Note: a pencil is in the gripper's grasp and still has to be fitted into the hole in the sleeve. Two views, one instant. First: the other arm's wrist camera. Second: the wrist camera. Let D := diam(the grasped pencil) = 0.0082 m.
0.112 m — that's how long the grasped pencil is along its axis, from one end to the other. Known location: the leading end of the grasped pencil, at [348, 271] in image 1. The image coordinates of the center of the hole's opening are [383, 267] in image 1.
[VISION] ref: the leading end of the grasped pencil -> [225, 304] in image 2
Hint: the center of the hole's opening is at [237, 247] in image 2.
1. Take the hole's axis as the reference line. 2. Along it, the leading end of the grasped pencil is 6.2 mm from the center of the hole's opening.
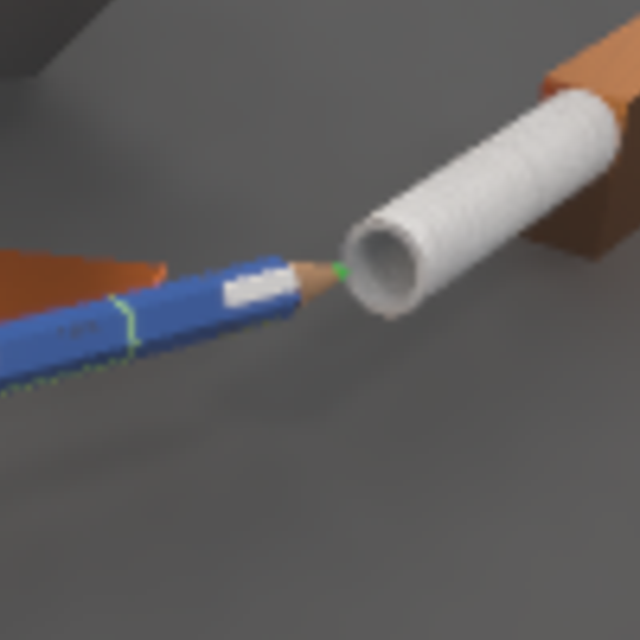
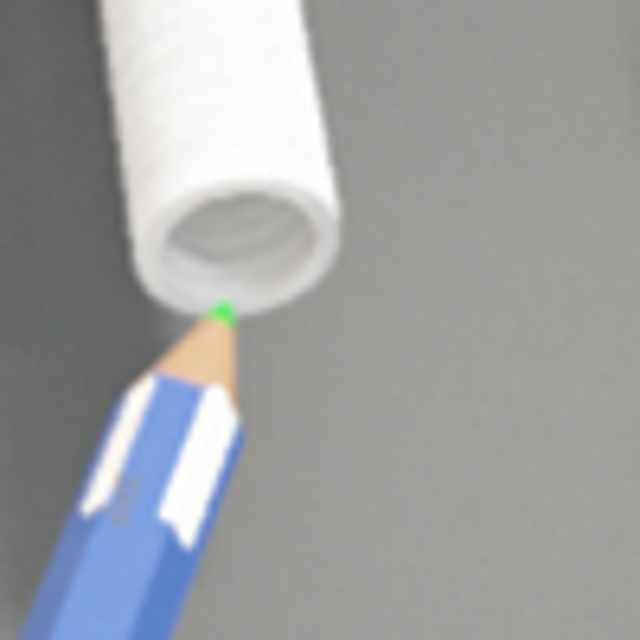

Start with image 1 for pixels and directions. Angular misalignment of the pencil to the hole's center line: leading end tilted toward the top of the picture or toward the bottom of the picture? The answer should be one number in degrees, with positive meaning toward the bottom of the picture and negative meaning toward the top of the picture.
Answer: +16
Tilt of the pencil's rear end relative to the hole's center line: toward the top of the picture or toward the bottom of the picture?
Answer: up
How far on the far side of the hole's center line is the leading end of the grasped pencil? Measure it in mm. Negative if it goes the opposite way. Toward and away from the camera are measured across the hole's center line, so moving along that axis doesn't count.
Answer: +0.3
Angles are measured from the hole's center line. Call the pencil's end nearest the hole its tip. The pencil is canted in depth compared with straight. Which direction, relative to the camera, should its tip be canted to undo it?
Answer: Away from the camera
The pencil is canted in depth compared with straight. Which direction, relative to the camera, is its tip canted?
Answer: Toward the camera
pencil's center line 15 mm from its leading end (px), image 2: [160, 470]
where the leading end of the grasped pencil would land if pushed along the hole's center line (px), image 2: [214, 233]
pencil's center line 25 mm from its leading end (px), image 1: [189, 311]
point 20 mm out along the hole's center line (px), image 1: [301, 323]
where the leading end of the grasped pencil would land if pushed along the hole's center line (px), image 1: [373, 254]
